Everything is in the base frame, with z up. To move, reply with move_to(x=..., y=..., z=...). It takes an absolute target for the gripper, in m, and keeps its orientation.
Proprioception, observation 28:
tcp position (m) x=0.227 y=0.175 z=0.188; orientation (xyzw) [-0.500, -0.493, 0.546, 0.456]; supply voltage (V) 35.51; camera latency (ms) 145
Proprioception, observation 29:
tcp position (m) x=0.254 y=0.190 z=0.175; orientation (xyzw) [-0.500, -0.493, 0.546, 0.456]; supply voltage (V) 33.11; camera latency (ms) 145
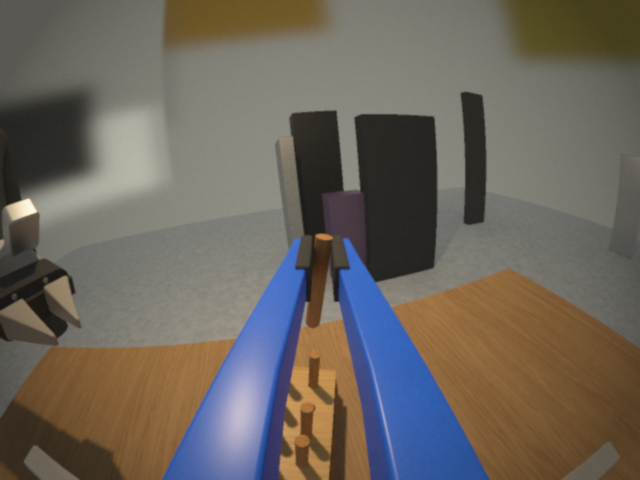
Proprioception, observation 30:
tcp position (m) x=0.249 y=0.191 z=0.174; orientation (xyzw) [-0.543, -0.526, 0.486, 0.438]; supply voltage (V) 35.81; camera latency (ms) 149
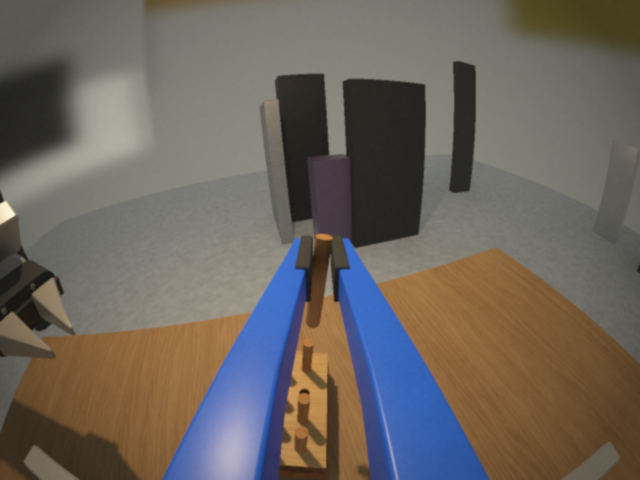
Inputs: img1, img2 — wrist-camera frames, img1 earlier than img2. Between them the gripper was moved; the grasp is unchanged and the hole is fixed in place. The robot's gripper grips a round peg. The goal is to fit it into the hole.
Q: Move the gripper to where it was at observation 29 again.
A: move_to(x=0.254, y=0.190, z=0.175)

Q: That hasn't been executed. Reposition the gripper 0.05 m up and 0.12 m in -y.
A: move_to(x=0.249, y=0.071, z=0.224)
